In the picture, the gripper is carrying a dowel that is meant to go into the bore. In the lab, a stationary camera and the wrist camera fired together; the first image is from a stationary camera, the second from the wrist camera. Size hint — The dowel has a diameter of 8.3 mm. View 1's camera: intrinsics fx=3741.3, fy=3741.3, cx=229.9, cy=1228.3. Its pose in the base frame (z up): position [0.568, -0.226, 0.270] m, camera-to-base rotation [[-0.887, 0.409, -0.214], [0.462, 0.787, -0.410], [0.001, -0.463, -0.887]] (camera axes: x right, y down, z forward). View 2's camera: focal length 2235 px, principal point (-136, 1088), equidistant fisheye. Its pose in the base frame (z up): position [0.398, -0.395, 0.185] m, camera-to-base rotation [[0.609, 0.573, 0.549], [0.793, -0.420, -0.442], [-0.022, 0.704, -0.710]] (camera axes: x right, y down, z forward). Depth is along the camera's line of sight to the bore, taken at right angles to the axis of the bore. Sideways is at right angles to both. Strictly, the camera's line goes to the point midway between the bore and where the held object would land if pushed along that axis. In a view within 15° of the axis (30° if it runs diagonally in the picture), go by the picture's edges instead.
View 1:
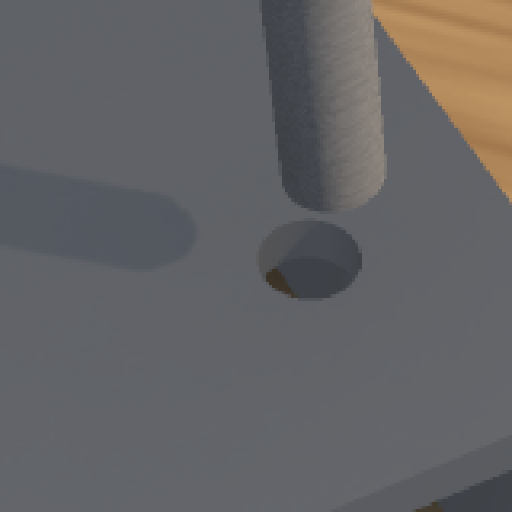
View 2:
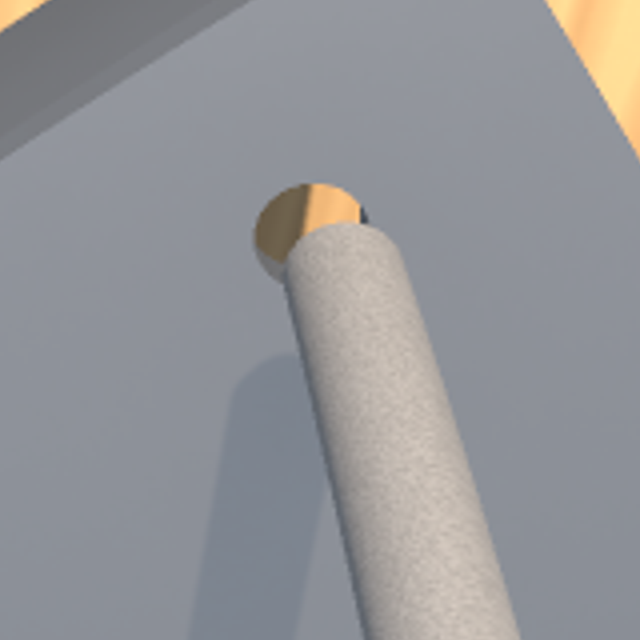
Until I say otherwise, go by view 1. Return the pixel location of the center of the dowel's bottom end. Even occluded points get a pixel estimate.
(334, 183)
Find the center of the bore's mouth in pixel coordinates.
(309, 259)
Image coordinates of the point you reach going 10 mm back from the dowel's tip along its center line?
(324, 88)
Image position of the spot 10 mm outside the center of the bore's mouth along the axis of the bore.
(312, 171)
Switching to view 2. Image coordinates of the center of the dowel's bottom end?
(341, 267)
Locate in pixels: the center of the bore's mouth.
(312, 237)
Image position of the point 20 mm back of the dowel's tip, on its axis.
(387, 430)
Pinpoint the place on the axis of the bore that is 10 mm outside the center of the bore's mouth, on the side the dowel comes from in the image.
(334, 295)
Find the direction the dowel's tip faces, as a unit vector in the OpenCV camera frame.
[0.03, -0.77, 0.63]
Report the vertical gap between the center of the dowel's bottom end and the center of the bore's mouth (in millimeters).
9.5
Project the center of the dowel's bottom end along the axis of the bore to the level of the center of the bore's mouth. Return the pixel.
(320, 214)
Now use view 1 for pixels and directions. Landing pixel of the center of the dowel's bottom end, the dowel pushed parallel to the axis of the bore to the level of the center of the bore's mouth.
(331, 266)
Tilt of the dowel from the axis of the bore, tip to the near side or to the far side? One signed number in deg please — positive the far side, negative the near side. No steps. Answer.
-1
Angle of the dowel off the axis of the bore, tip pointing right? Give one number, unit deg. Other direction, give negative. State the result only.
6
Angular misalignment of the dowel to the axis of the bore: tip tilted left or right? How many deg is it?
6° right
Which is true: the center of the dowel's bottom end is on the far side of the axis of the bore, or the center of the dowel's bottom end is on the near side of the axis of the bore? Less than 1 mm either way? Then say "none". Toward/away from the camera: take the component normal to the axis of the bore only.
none
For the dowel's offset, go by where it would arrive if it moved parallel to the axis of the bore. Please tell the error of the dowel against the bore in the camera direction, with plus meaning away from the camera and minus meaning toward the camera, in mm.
-0.7 mm
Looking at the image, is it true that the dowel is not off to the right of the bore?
No
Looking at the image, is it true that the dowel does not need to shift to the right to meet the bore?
Yes
